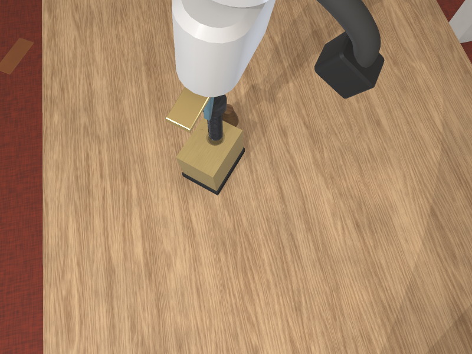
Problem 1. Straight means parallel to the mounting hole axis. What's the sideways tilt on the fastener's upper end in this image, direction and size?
Right, 3°

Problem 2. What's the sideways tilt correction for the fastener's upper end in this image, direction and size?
Left, 3°

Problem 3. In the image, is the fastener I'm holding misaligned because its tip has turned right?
No
